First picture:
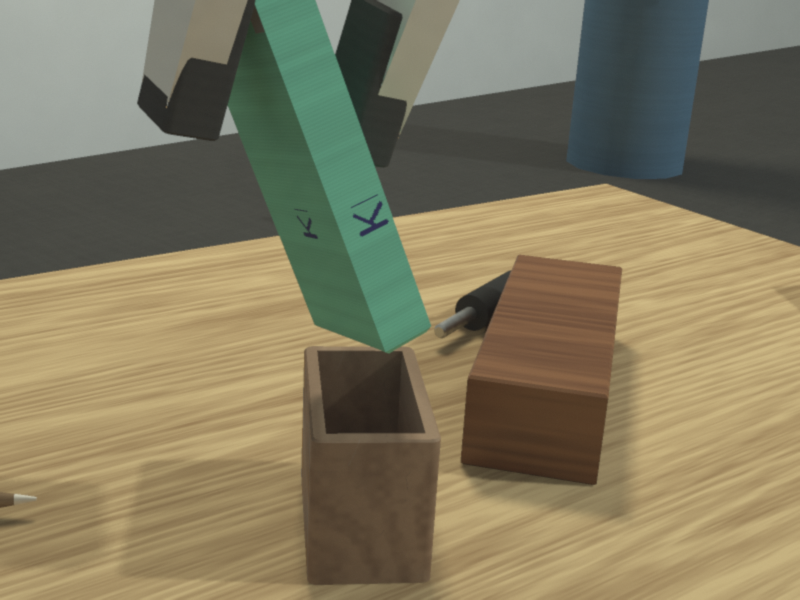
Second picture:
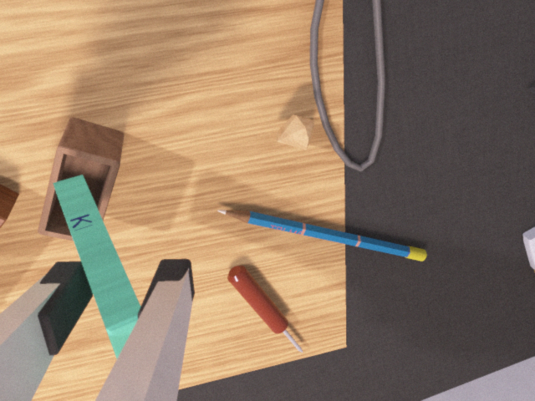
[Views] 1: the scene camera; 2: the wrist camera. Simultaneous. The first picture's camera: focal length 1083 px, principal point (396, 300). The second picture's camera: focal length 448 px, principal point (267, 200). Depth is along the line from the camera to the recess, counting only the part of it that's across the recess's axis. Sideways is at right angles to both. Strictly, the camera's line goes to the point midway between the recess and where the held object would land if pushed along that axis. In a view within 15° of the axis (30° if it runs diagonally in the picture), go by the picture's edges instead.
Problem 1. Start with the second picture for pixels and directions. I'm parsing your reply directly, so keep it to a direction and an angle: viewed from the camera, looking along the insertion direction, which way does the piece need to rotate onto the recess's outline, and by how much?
clockwise 25°

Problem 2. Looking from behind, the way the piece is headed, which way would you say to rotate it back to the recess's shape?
Clockwise.

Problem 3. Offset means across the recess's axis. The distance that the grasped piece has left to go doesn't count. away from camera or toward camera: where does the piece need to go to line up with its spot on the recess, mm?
away from camera, 5.8 mm

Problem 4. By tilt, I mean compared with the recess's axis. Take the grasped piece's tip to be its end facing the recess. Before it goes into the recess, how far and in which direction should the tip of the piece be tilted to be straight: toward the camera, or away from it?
3° away from the camera

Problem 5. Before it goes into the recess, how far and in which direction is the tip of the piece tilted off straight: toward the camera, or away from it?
3° toward the camera

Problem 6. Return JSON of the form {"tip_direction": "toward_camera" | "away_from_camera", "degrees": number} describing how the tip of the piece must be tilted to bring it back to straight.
{"tip_direction": "away_from_camera", "degrees": 3}

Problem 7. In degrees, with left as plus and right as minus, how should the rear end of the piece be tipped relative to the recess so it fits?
+22°
